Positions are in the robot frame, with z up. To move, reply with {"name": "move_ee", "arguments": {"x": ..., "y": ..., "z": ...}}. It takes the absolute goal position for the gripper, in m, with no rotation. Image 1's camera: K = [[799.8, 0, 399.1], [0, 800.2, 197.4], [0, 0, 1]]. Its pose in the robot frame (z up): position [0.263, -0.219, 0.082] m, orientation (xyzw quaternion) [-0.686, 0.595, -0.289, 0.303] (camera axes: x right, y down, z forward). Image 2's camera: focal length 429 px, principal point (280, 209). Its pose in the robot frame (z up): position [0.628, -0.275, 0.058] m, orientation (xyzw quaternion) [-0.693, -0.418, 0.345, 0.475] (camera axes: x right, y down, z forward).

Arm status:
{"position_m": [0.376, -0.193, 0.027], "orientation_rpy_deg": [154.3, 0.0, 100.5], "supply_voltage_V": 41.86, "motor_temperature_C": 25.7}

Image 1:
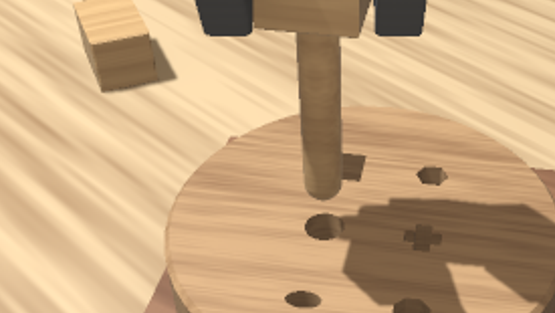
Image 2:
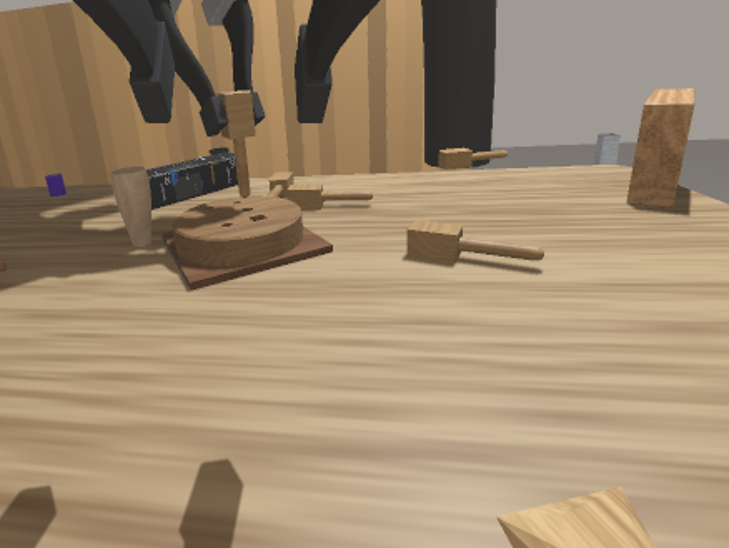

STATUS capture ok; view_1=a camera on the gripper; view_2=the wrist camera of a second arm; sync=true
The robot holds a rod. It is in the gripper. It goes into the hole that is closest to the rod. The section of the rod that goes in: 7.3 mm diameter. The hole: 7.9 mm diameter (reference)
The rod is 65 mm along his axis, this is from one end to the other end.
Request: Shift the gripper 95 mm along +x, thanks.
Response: {"name": "move_ee", "arguments": {"x": 0.471, "y": -0.193, "z": 0.027}}
